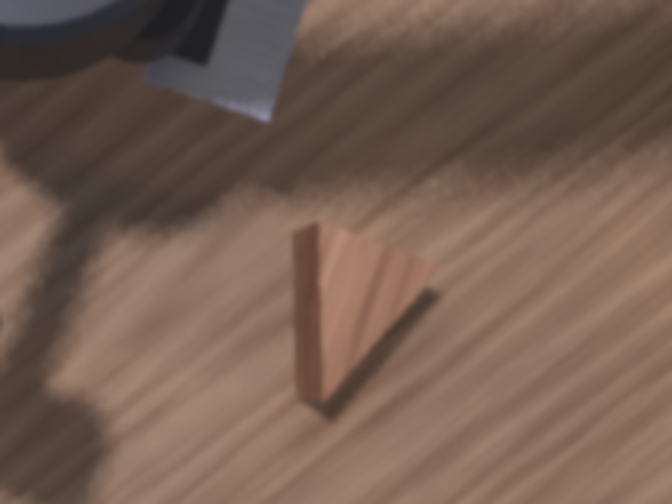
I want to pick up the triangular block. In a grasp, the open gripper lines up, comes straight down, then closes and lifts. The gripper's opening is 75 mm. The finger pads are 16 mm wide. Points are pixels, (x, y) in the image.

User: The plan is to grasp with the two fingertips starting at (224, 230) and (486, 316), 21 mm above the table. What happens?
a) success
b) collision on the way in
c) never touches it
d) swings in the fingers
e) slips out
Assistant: a
